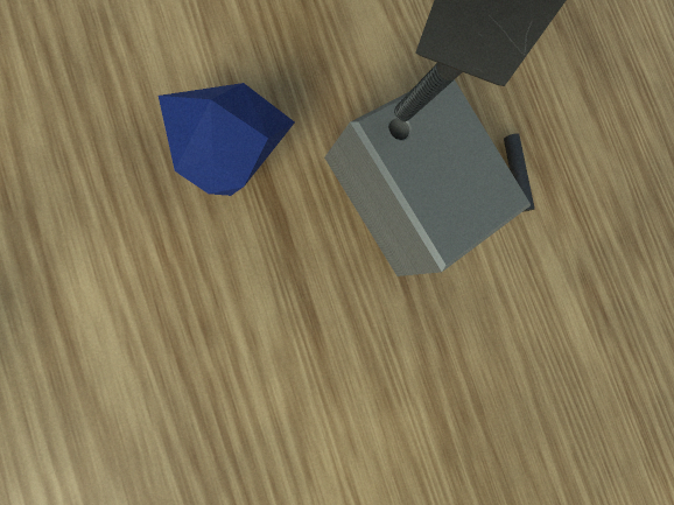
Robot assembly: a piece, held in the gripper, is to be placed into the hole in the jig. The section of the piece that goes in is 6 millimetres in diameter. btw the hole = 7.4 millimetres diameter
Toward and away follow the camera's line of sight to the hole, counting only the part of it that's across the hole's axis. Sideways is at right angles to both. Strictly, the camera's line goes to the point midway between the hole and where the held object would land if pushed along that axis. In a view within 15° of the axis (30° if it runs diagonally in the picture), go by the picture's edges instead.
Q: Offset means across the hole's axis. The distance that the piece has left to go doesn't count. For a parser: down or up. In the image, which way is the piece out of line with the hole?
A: up
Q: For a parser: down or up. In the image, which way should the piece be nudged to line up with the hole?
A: down
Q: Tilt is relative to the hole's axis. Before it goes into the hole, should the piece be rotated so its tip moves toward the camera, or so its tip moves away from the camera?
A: It should be rotated so its tip moves toward the camera.
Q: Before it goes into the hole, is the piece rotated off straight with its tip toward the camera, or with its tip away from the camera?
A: It's rotated with its tip away from the camera.
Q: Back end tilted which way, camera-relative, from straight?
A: Toward the camera.
